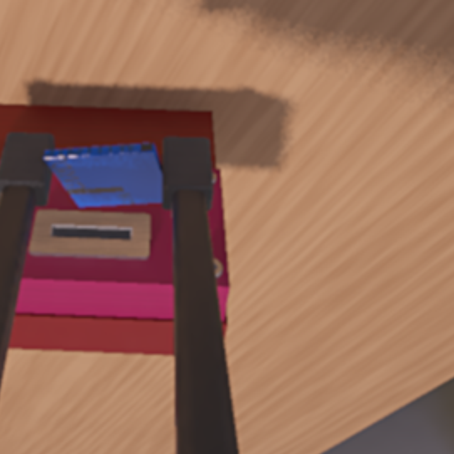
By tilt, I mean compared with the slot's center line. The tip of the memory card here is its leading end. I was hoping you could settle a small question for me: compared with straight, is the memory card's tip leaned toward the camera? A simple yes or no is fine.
No
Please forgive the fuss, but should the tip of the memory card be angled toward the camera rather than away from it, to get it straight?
Yes
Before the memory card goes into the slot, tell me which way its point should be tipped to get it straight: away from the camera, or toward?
Toward
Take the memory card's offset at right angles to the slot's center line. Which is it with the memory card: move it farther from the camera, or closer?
Move it farther from the camera, 21 mm.
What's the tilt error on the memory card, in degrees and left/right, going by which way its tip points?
11.3° right
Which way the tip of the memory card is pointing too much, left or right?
It points too much to the right.
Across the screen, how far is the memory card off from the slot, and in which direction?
10 mm to the right
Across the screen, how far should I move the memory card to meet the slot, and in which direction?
10 mm to the left
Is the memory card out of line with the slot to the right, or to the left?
right
